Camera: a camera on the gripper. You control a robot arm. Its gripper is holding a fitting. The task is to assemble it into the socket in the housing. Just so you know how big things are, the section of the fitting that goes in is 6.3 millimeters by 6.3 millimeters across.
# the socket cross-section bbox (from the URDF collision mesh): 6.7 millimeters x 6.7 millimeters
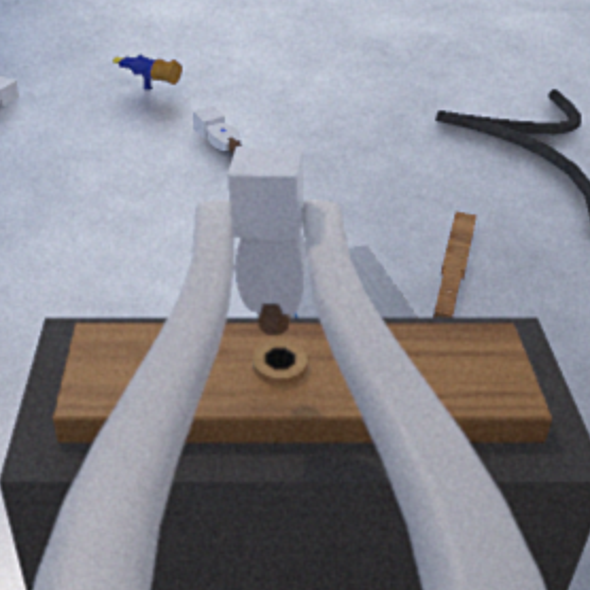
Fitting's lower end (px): [274, 326]
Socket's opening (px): [280, 358]
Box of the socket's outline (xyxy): [265, 348, 295, 369]
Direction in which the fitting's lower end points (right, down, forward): [0.06, 0.84, 0.54]
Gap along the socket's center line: 15 mm
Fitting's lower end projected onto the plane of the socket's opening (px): [272, 379]

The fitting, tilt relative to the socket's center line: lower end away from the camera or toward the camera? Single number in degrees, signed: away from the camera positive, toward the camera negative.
-1

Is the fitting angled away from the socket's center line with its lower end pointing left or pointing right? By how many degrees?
Right, 4°

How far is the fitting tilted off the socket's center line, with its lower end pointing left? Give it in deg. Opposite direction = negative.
-4

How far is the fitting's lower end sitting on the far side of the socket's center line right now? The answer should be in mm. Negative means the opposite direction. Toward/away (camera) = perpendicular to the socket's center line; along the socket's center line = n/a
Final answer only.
-7

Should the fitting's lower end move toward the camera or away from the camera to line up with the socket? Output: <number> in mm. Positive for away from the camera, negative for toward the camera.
7
